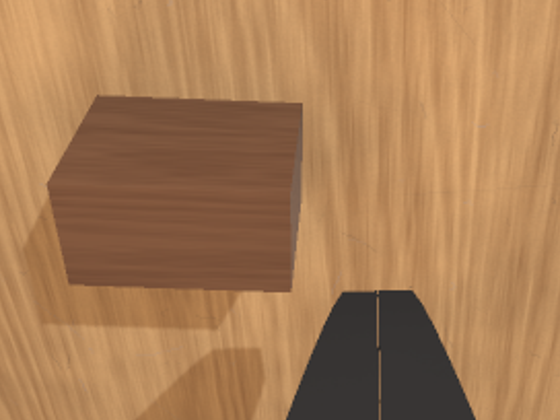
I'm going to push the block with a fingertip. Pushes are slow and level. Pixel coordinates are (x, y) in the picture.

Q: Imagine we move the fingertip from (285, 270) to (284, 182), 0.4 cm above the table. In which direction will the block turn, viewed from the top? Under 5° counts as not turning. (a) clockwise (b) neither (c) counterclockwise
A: c
